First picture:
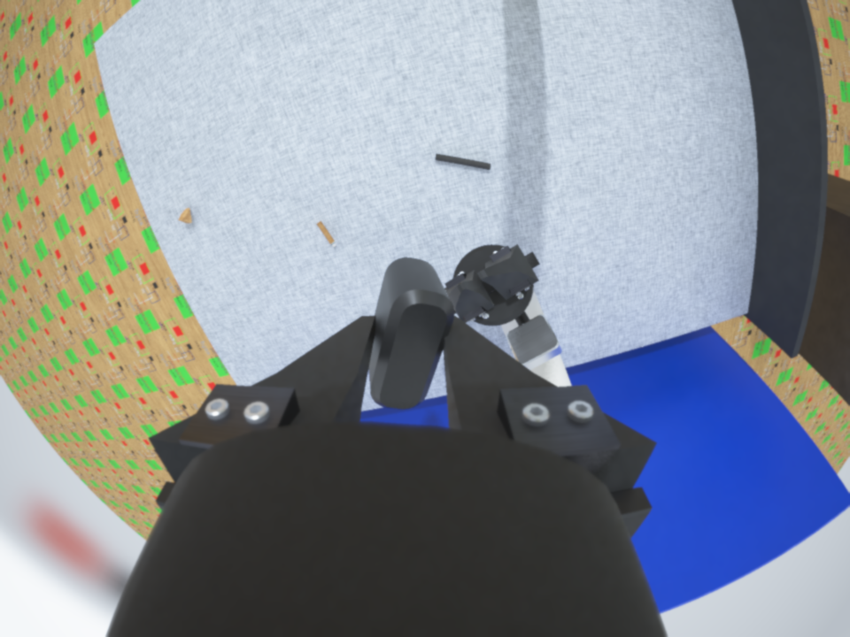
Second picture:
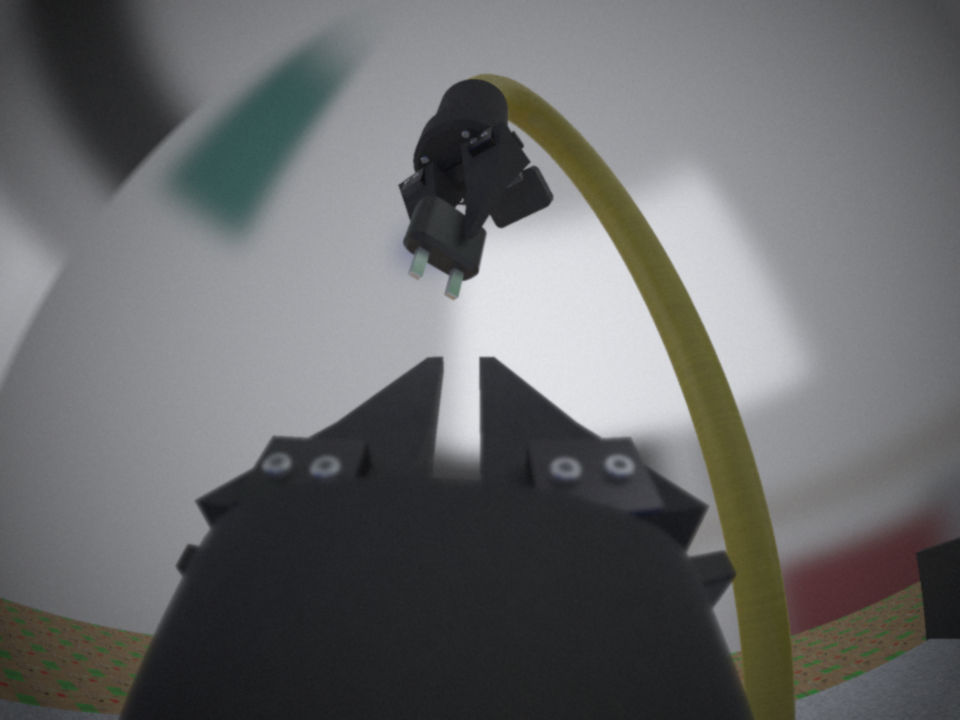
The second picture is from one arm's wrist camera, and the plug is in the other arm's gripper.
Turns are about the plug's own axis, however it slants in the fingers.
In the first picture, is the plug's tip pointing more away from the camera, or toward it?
Away

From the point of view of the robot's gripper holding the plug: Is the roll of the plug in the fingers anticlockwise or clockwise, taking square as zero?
Clockwise
